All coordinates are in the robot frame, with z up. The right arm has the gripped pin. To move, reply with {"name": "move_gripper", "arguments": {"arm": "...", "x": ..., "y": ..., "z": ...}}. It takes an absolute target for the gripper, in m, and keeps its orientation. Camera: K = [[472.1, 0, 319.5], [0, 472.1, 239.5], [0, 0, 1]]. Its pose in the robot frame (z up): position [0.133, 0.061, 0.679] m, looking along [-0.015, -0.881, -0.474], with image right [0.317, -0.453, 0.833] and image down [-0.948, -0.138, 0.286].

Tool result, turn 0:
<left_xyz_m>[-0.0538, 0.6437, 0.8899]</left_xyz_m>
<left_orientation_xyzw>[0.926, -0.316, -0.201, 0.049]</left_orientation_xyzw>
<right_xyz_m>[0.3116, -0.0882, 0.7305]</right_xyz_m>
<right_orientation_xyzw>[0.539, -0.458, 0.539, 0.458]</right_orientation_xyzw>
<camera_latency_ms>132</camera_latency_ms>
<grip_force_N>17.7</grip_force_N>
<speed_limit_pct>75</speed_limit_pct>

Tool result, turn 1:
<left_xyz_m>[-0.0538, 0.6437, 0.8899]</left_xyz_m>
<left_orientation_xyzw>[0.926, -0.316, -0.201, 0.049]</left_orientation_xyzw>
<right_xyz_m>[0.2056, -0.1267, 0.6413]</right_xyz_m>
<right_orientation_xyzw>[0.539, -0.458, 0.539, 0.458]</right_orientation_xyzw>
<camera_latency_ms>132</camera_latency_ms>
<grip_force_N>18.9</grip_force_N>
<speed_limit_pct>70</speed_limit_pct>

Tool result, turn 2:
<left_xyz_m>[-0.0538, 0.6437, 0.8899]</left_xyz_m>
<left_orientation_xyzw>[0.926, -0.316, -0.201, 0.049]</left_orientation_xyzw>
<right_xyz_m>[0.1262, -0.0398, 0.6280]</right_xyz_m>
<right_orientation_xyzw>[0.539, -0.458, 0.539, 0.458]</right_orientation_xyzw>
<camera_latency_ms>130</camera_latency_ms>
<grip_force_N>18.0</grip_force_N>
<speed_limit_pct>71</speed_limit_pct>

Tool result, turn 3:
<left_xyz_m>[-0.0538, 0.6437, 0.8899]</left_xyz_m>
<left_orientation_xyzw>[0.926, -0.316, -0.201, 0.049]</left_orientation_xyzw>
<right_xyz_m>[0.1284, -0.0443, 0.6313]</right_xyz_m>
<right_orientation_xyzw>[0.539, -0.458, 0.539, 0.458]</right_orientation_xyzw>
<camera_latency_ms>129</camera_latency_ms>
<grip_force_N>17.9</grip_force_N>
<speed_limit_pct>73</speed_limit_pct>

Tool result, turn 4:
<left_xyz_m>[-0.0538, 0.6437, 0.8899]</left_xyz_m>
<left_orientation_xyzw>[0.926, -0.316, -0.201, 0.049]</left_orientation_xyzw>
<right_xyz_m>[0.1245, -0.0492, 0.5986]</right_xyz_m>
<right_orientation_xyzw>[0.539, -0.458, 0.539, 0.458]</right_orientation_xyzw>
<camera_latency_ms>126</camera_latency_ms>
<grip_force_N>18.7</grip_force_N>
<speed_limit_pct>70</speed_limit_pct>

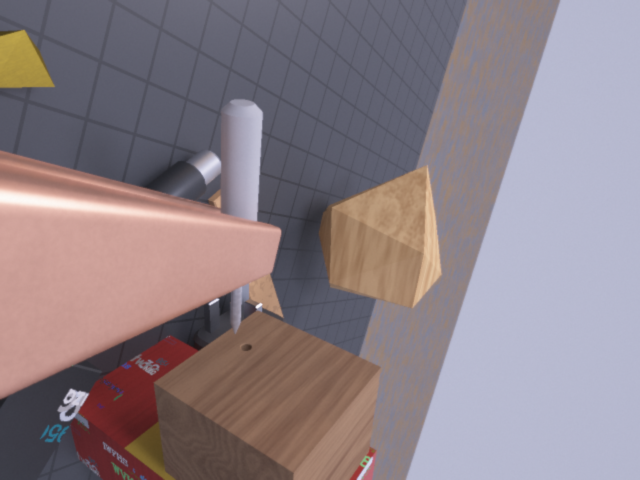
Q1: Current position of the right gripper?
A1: [0.1245, -0.0492, 0.5986]
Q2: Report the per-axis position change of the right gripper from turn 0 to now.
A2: [-0.1871, 0.0390, -0.1319]
